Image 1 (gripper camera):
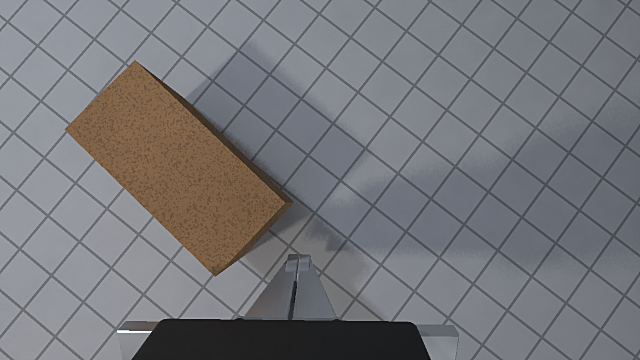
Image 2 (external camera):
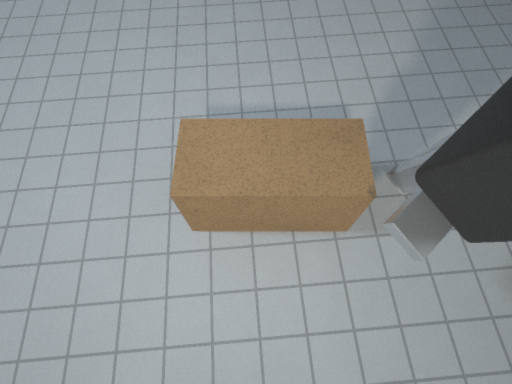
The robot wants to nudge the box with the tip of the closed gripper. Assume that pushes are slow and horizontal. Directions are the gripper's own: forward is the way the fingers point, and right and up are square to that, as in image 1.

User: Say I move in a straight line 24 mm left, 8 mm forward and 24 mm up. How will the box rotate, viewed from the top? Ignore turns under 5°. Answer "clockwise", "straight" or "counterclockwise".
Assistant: straight

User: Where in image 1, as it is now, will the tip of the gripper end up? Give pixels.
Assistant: [257, 221]
